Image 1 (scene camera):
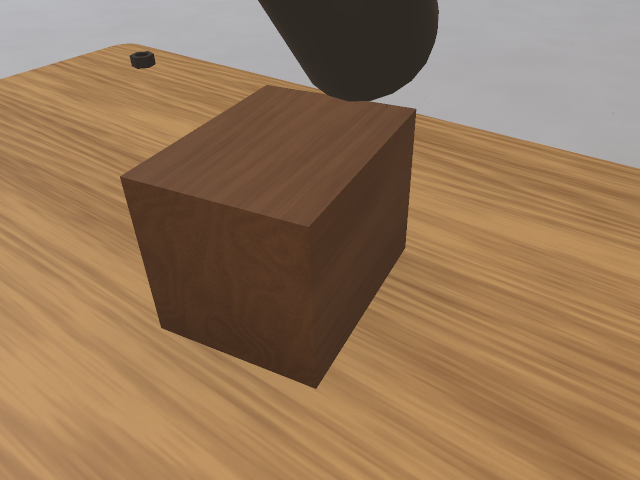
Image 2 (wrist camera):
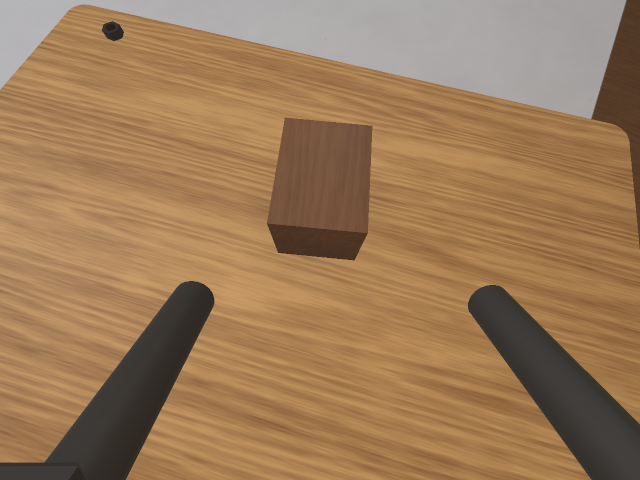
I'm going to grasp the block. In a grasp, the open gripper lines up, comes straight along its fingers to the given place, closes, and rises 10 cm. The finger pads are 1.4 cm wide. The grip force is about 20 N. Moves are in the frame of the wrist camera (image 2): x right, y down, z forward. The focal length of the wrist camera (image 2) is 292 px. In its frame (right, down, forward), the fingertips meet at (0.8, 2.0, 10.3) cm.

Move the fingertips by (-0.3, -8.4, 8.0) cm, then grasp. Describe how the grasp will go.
The fingers miss it, and close on air.

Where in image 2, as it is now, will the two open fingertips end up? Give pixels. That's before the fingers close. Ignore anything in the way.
(256, 136) and (398, 139)

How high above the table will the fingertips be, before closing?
7.3 cm

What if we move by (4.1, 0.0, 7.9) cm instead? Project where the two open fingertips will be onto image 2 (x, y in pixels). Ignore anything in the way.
(327, 271) and (469, 273)

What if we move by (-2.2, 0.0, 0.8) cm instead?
(164, 292) and (399, 295)

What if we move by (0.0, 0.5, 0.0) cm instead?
(215, 310) and (466, 313)

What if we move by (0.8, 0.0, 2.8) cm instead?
(255, 284) and (453, 286)

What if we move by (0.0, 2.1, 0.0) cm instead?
(215, 355) and (466, 358)

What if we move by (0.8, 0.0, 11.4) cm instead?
(281, 266) and (401, 268)

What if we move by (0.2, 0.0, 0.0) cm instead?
(220, 296) and (472, 299)
